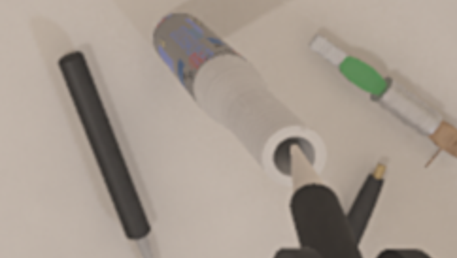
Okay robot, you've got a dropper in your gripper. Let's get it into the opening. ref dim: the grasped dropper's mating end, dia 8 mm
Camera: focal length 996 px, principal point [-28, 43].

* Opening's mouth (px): [294, 156]
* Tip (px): [294, 147]
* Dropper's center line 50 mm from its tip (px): [323, 232]
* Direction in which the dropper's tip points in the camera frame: [0.20, -0.21, 0.96]
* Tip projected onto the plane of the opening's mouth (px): [285, 138]
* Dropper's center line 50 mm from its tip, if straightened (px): [377, 230]
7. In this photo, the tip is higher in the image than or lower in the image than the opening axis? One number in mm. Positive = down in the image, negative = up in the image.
-4.6
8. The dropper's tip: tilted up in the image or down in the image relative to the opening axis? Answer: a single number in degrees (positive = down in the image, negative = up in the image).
-1.0
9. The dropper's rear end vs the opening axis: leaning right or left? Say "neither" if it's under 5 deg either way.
Left
